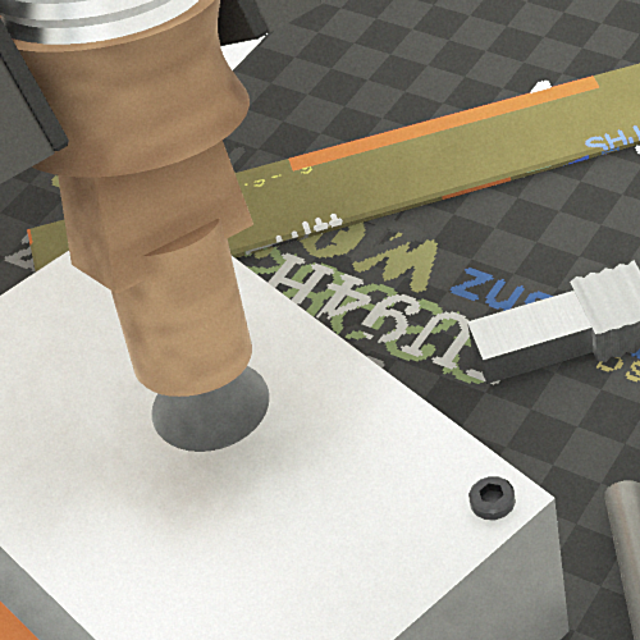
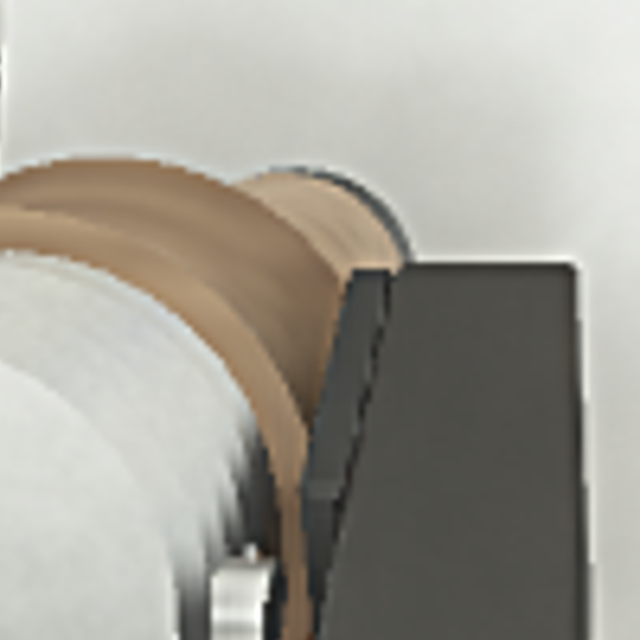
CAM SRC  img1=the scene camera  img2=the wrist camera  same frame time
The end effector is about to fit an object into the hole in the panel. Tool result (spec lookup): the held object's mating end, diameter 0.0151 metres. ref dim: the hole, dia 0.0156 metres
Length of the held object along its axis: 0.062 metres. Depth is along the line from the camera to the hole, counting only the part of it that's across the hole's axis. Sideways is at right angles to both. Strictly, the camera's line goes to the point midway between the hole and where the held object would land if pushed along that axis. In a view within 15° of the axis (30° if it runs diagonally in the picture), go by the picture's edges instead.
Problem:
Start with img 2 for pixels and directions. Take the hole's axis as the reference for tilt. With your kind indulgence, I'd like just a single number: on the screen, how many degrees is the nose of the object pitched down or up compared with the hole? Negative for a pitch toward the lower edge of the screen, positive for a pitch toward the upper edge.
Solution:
+9.8°

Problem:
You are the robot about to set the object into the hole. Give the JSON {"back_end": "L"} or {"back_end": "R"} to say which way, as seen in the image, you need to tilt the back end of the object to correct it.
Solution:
{"back_end": "R"}
